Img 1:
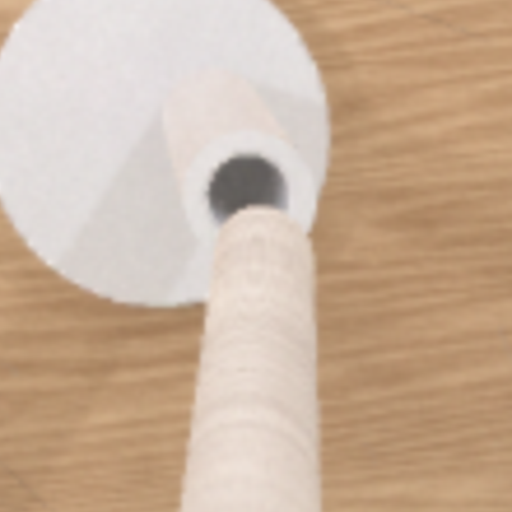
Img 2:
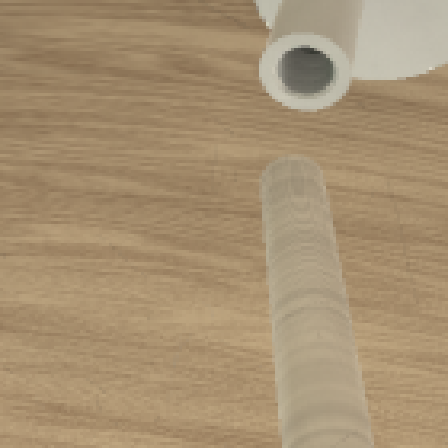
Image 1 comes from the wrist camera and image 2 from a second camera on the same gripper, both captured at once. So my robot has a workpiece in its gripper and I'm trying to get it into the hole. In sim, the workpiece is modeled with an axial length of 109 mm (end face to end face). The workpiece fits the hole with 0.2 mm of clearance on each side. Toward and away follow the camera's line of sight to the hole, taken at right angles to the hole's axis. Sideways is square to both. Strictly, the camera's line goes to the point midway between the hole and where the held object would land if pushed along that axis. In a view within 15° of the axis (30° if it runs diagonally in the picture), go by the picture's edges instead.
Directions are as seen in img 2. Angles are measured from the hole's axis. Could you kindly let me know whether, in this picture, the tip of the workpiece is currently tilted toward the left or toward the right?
The tip is tilted toward the left.

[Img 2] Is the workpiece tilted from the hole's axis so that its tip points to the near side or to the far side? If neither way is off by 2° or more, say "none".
far side

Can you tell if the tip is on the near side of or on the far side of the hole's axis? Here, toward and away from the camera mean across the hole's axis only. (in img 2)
far side

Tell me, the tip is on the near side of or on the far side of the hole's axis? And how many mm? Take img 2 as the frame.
3.0 mm to the far side
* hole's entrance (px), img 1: [249, 197]
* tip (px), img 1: [263, 253]
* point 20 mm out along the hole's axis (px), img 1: [266, 234]
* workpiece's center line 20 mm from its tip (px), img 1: [259, 334]
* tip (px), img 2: [292, 181]
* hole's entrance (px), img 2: [305, 72]
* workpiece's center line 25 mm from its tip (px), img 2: [301, 254]
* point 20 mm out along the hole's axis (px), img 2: [293, 118]
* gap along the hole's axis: 38.0 mm
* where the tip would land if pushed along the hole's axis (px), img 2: [313, 85]
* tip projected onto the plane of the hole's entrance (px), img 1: [231, 179]
